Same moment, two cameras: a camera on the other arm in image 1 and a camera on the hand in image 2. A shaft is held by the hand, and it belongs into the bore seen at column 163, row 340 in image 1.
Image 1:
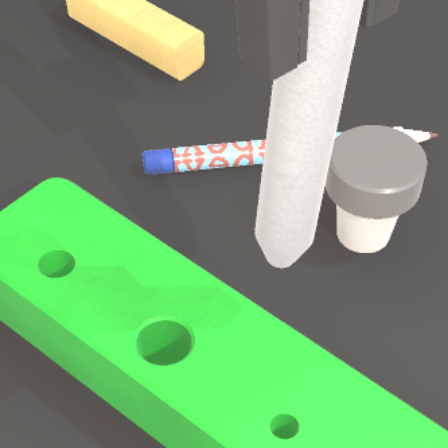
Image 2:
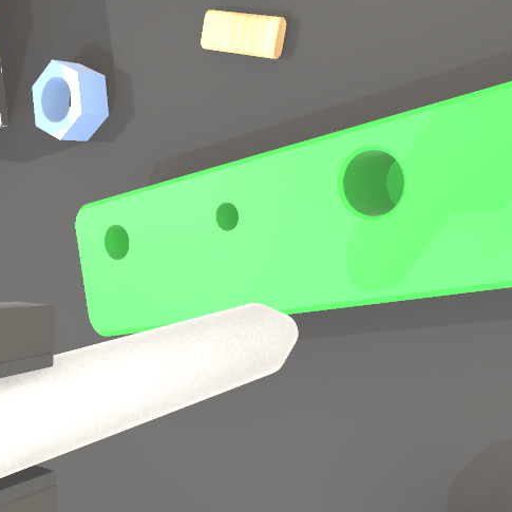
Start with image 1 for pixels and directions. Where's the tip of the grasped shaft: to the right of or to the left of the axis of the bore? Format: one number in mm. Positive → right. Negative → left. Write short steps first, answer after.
Tip at (280, 257), bore at (163, 340)
Gap along the axis ≈ 21.9 mm
Pushed straight in, it lands at (276, 307)
Its miss has a component of 113.0 px right
Scale that way ≈ 3.44 px/mm
Offset = 113.0 / 3.44 = 32.8 mm
=> 32.8
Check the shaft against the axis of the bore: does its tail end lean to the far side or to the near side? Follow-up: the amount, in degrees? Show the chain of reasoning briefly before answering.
If it were straight, the shaft would be seen about 42° from end-on
It's seen about 42° from end-on
Its tail end leans 42 - 42 = 0°
=> 0°
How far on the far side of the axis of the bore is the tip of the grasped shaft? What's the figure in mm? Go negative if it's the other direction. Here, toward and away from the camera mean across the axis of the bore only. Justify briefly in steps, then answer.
Image 1: tip at (280, 257), bore at (163, 340)
Image 2: tip at (284, 330), bore at (370, 183)
Let g be the gap along the axis, d the offset away from image 1's camera, and s the offset to the right in image 1
s ≈ 32.9 mm
In image 1 it looks 19.4 mm out along the axis: 0.6 g + 0.8 d - 0.09 s = 19.4
In image 2 it looks 19.4 mm out along the axis: 0.45 g - 0.71 d + 0.54 s = 19.4
Solving: g = 21.9 mm, d = 11.6 mm
=> 11.6
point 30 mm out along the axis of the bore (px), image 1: (156, 270)
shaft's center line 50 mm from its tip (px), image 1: (305, 107)
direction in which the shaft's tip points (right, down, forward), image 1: [-0.09, 0.53, 0.84]
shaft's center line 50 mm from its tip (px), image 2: (120, 383)
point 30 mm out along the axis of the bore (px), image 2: (304, 183)
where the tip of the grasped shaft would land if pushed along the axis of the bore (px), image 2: (332, 317)
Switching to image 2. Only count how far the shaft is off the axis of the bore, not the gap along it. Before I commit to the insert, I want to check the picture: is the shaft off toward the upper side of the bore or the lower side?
It's off toward the lower side in the picture.
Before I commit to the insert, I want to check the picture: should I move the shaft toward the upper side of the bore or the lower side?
Move it toward the upper side in the picture.
